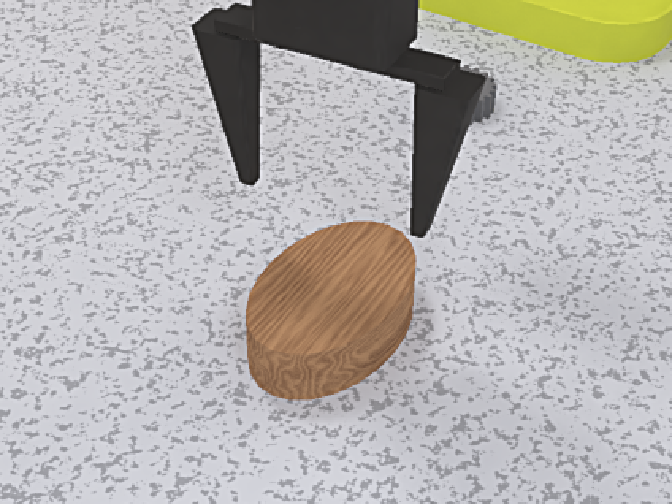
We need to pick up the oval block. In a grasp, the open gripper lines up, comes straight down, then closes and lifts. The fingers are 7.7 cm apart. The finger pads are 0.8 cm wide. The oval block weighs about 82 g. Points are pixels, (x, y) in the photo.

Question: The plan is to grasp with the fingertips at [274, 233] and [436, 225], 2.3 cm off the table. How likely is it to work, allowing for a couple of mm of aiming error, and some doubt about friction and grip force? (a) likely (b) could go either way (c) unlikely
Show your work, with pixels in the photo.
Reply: Way in: clear.
The fingers overlap it by 0.3 cm from their tips.
They meet a corner or a slope.
That's too steep for friction to hold.
Answer: c
